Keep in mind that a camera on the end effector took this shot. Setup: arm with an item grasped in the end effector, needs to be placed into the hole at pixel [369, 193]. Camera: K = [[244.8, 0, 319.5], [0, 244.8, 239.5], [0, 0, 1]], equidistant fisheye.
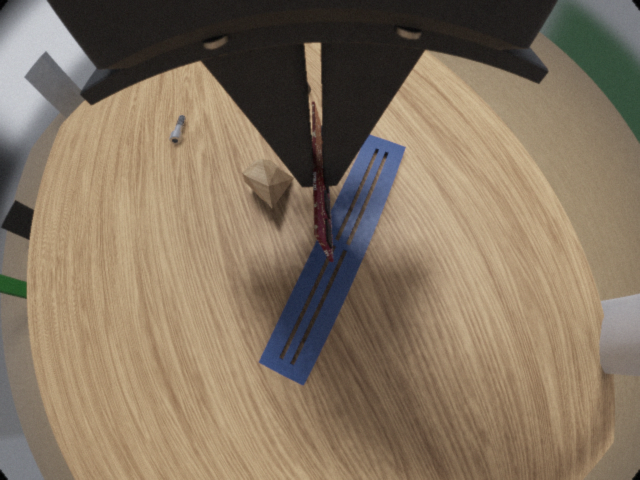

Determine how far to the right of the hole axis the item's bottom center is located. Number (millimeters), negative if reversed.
-23.6

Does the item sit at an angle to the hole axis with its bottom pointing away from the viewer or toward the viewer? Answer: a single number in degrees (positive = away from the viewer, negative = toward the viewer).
-3

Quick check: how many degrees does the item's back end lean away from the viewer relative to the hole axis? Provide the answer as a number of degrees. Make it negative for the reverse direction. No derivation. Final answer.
3

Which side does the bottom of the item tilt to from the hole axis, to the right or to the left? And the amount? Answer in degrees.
Right, 6 degrees

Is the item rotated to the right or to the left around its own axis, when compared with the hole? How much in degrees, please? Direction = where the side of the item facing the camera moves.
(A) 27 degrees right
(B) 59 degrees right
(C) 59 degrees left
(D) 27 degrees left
A

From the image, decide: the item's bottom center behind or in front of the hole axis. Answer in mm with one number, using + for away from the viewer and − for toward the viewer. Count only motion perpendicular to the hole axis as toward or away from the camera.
-15.1

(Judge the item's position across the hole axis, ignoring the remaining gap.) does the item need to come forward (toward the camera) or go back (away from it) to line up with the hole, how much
back, 15.1 mm

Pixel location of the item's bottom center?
(328, 196)

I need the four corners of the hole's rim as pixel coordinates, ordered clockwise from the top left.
(385, 152), (388, 153), (350, 244), (346, 242)

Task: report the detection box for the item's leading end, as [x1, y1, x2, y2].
[324, 147, 333, 259]

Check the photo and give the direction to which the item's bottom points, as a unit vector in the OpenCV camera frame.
[0.20, 0.35, 0.91]

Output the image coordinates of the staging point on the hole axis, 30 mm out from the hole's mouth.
(374, 167)

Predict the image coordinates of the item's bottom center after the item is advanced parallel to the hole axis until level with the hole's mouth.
(330, 213)

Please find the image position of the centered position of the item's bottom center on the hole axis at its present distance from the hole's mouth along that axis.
(373, 174)

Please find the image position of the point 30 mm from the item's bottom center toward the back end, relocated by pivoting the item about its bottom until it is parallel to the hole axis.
(324, 163)
